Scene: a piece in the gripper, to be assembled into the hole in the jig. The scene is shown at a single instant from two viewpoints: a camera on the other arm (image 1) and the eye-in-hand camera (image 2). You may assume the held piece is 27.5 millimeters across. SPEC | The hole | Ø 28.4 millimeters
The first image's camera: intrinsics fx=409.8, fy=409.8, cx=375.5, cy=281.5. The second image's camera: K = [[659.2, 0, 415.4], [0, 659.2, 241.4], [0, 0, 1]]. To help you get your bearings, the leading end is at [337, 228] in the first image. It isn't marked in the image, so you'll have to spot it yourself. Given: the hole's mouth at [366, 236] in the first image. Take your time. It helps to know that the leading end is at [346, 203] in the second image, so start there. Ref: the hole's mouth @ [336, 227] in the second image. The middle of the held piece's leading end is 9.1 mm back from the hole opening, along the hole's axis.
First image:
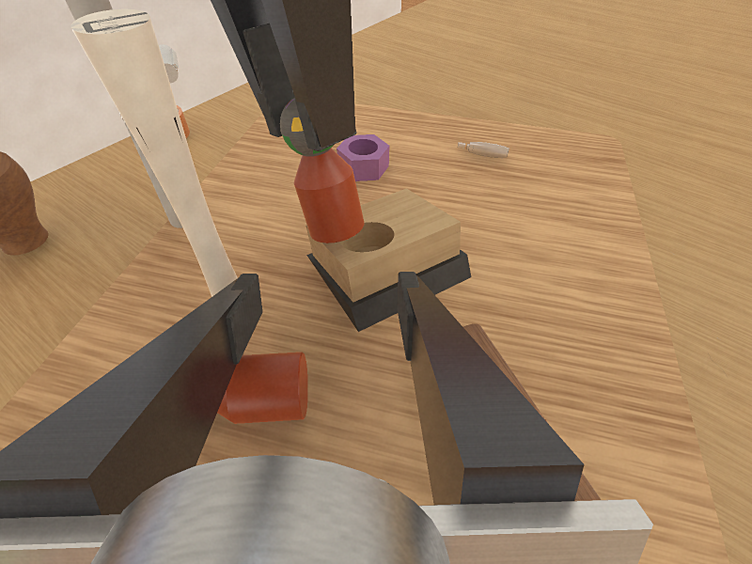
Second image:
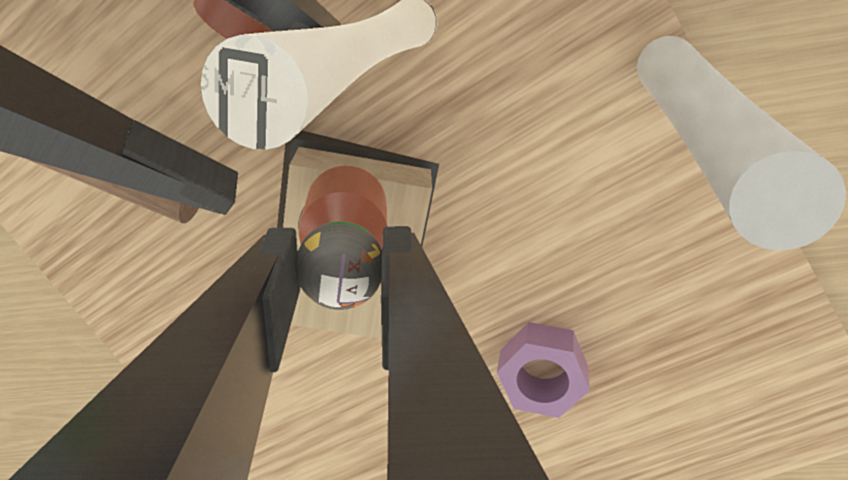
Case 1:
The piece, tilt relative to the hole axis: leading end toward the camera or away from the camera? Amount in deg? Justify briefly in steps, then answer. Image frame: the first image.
If it were straight, the piece would be seen about 60° from end-on
It's seen about 61° from end-on
Its tail end leans 61 - 60 = 1° away from the camera, so its leading end points toward the camera
=> Toward, 1°
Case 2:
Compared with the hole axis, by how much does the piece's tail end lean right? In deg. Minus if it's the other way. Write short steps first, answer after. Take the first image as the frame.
Leading end at [337, 228]
30 mm back along its center line: [322, 171]
If it were straight, that would be at [326, 171]
The difference has a component of 4.5 px left
At about 2.23 px/mm, that's 4.5 / 2.23 = 2.0 mm
Its tail end leans asin(2.0 / 30) = 4° that way, so its leading end points right
=> -4
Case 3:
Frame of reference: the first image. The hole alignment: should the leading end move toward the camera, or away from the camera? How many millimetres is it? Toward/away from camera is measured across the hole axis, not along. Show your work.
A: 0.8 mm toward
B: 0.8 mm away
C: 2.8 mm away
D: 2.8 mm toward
The first image: leading end at [337, 228], hole at [366, 236]
The second image: leading end at [346, 203], hole at [336, 227]
Let g be the gap along the axis, d the offset away from the first image's camera, and s the offset to the right in the first image
s ≈ -14.1 mm
In the first image it looks 5.9 mm out along the axis: 0.85 g + 0.53 d + 0.02 s = 5.9
In the second image it looks 1.4 mm across the axis (right is positive): 0.96 d - 0.29 s = 1.4
Solving: g = 9.0 mm, d = -2.8 mm
=> C
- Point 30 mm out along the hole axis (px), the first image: [359, 182]
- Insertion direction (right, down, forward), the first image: [0.10, 0.78, 0.62]
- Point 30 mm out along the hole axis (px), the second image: [326, 265]
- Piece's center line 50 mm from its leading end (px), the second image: [340, 265]
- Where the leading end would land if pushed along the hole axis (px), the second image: [349, 193]
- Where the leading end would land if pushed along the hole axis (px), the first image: [340, 243]
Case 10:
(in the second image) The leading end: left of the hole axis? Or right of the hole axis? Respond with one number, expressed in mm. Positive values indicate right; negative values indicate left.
1.5
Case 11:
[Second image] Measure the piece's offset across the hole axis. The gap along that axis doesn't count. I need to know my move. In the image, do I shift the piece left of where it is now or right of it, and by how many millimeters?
Left of it, 1.5 mm
